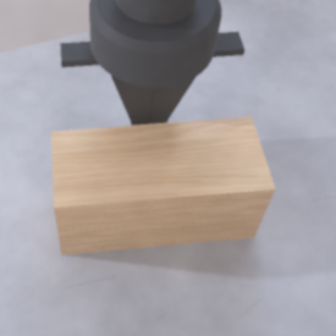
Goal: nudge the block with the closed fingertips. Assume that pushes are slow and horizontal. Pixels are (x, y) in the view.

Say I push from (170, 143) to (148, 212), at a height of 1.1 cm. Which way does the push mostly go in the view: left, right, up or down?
down

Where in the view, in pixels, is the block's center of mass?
(155, 186)

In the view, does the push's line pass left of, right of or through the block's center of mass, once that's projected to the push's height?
Through it

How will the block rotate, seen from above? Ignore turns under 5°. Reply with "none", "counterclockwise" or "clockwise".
none
